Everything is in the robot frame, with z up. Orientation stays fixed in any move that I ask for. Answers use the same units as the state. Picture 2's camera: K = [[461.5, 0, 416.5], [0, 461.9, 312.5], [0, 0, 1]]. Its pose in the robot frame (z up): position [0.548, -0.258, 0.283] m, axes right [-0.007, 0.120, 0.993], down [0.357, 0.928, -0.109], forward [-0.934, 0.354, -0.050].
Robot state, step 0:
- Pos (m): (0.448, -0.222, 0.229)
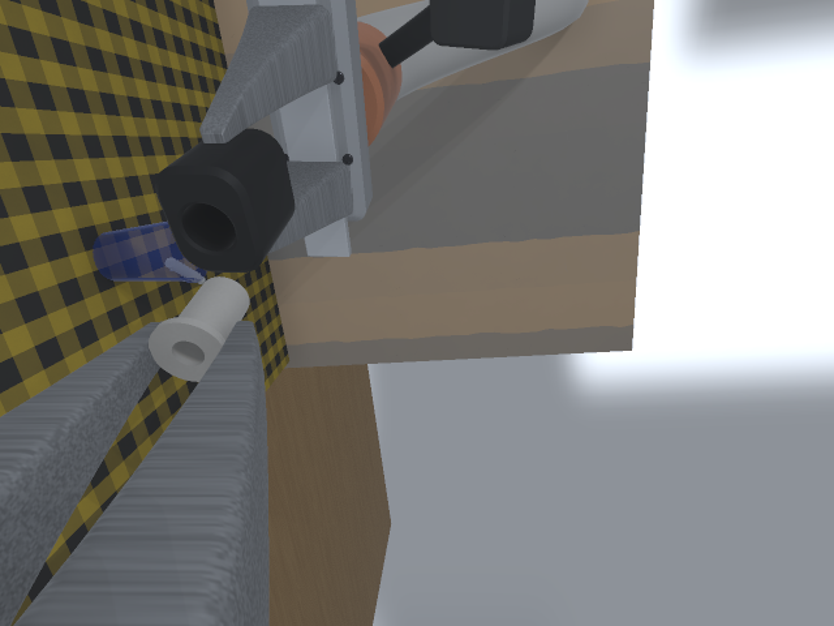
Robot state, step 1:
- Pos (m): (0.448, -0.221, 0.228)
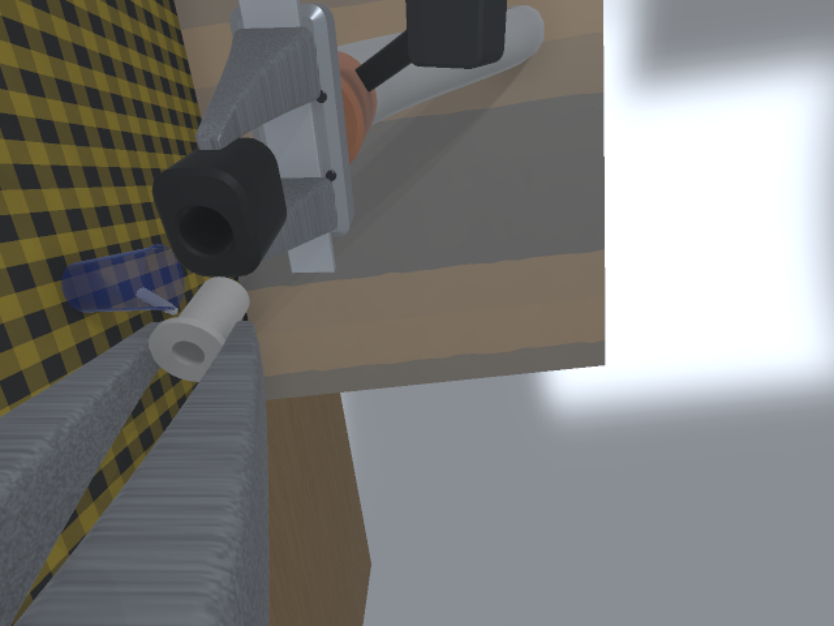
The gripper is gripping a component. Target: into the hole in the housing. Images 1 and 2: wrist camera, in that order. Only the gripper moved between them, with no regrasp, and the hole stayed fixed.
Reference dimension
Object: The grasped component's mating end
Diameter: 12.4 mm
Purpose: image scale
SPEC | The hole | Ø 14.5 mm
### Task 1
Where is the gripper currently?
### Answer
(0.448, -0.221, 0.228)
